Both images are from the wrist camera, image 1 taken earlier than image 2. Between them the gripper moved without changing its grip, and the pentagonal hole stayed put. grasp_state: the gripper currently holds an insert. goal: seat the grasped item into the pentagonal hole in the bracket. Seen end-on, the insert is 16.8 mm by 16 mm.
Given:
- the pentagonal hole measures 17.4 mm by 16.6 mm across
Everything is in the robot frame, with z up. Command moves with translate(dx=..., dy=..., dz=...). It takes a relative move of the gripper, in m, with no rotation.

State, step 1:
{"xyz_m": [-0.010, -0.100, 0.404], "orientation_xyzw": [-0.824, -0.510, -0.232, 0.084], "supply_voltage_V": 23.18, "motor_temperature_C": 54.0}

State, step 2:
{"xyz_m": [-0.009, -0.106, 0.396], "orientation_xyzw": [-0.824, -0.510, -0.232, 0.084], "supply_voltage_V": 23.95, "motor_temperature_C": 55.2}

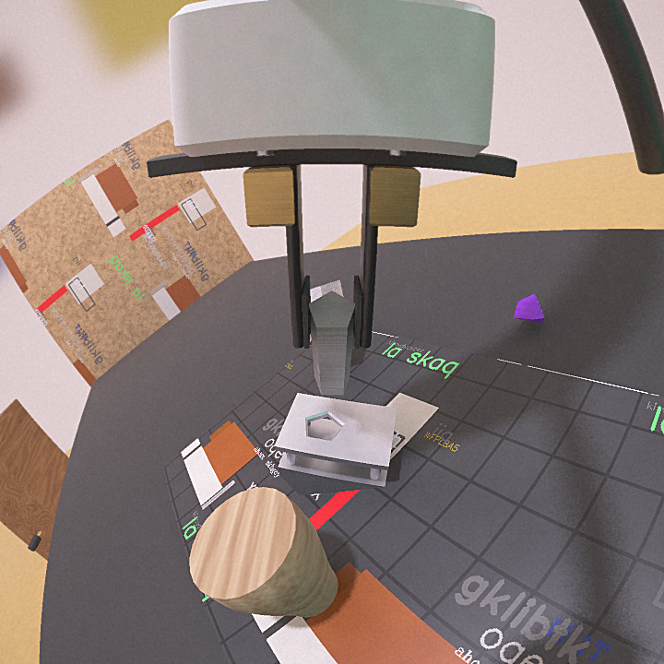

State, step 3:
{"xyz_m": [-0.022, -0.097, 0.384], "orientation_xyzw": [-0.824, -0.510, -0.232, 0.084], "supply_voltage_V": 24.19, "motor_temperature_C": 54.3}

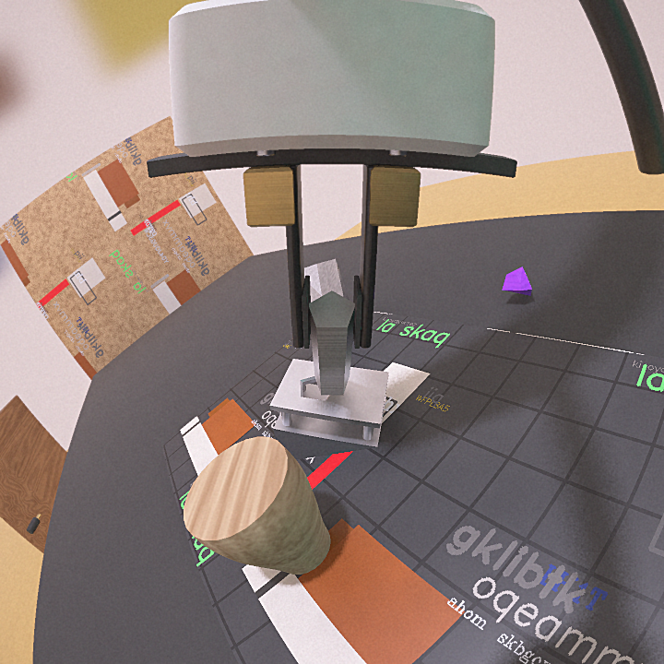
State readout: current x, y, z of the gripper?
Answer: [-0.022, -0.097, 0.384]
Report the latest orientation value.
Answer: [-0.824, -0.510, -0.232, 0.084]
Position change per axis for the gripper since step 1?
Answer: [-0.012, 0.003, -0.020]
